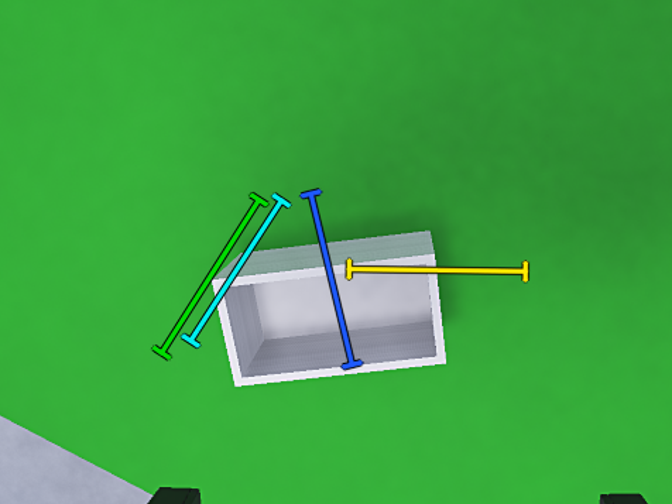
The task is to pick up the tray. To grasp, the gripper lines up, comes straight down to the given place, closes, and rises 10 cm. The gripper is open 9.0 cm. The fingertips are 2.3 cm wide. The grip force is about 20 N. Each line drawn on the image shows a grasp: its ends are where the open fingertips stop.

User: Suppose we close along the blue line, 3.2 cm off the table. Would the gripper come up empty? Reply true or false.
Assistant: false
